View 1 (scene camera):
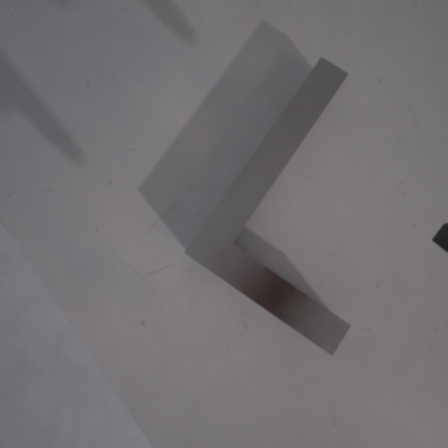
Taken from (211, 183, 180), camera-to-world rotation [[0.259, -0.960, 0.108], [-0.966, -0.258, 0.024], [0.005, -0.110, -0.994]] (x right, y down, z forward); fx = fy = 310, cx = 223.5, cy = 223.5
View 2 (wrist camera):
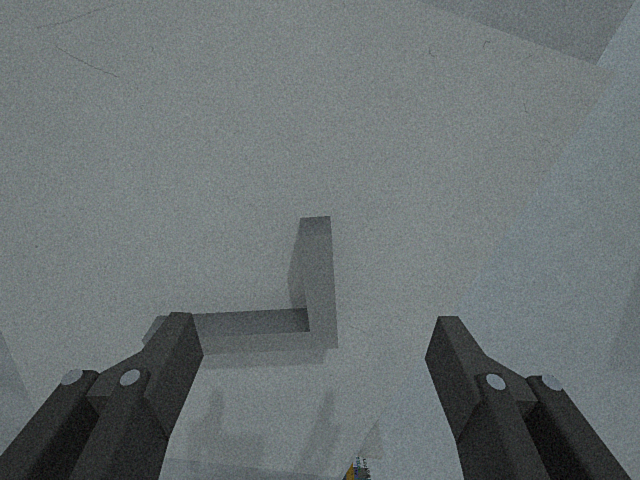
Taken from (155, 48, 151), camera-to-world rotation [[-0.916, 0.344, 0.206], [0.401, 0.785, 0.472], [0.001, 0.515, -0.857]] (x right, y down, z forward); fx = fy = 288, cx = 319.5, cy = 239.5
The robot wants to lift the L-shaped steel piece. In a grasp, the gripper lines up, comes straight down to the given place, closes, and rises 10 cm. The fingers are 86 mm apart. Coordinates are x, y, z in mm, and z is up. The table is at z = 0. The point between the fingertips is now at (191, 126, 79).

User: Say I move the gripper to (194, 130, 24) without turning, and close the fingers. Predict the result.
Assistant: The fingers miss it, and close on air.
